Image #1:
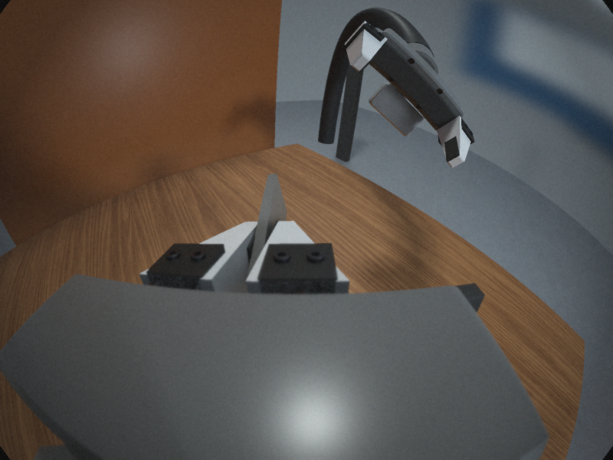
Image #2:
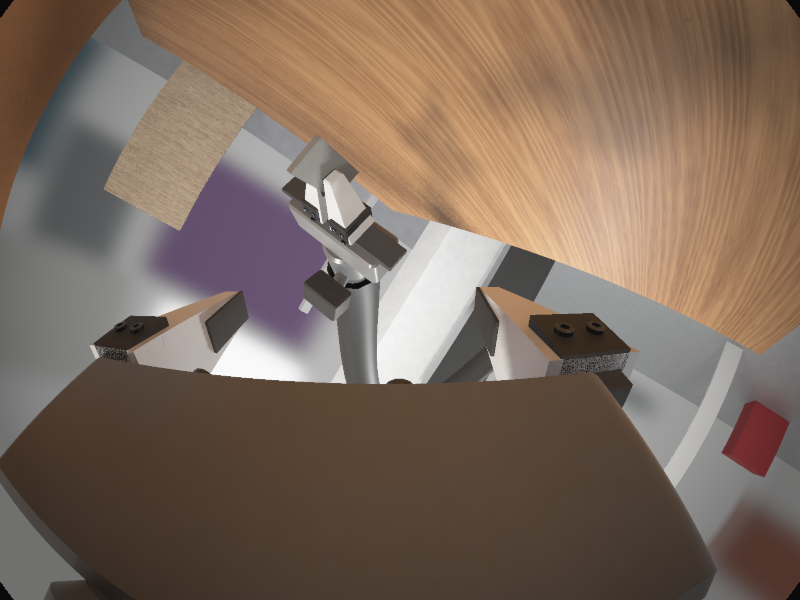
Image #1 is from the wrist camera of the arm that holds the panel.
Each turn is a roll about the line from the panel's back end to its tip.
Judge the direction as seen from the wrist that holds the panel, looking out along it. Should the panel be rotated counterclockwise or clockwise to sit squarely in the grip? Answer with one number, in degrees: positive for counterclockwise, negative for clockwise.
-7
